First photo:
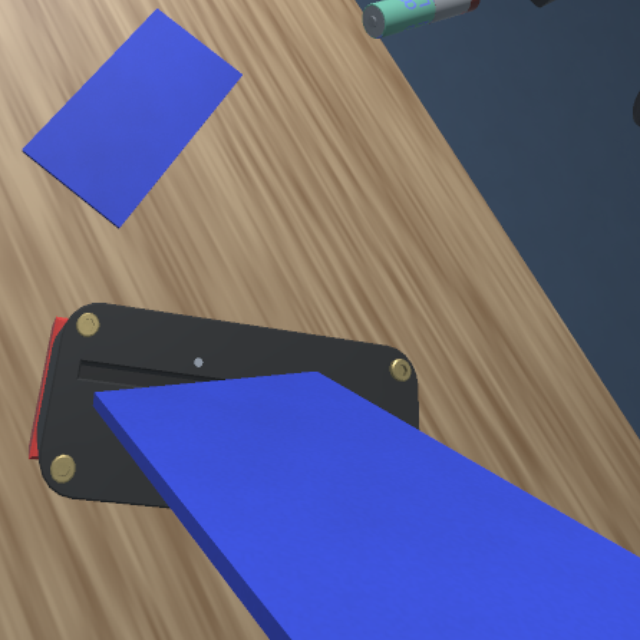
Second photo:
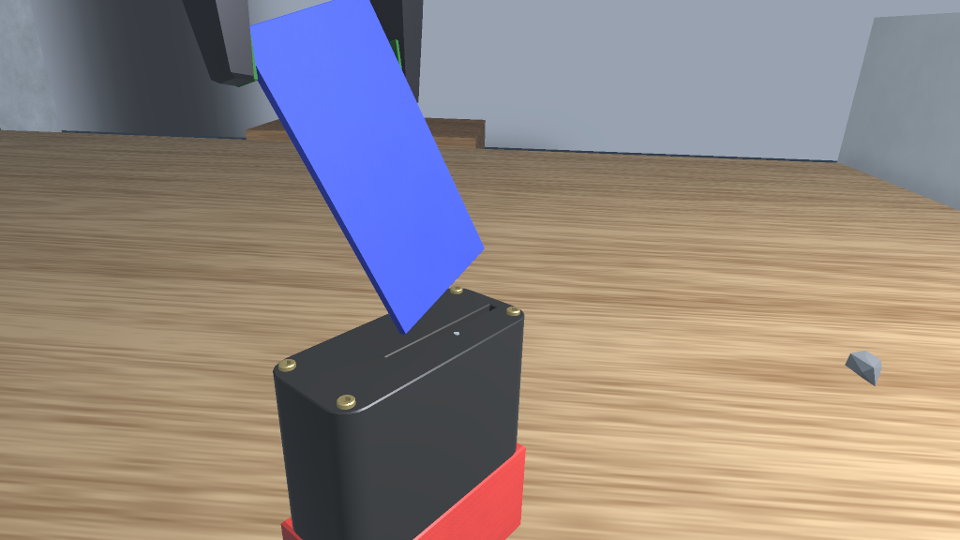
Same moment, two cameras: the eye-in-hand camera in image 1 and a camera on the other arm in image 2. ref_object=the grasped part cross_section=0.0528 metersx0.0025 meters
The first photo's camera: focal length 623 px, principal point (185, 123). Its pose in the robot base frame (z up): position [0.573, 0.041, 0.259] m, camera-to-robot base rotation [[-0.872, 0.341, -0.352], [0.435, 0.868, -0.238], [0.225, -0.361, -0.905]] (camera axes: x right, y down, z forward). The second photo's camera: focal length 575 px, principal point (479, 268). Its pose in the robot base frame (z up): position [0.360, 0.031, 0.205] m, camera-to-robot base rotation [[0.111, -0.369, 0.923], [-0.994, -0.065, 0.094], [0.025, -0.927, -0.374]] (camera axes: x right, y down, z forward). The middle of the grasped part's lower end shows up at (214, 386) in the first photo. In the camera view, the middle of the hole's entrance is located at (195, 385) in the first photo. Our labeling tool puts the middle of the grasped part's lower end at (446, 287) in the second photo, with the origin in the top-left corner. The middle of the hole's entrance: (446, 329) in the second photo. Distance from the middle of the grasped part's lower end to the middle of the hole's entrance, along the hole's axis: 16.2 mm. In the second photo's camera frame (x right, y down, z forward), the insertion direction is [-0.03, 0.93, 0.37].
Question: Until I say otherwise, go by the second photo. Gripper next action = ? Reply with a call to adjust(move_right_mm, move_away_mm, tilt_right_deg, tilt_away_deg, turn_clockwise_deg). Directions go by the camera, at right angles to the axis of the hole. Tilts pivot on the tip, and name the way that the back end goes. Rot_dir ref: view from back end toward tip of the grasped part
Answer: adjust(0.0, 0.0, 25, 0, 9)
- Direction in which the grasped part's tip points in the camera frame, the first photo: [-0.45, -0.01, 0.89]
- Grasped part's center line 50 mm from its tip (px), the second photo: (379, 156)
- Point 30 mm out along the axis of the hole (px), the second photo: (446, 250)
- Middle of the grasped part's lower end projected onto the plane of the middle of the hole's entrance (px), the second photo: (446, 329)
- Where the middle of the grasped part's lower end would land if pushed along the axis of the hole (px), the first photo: (195, 385)
